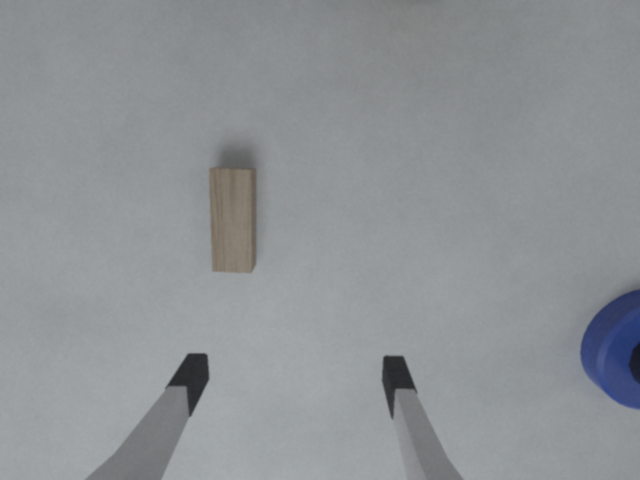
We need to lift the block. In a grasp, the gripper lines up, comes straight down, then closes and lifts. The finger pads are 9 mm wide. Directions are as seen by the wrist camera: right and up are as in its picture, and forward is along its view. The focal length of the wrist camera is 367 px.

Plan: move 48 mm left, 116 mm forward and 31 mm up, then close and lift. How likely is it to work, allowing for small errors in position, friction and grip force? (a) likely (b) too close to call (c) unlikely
a
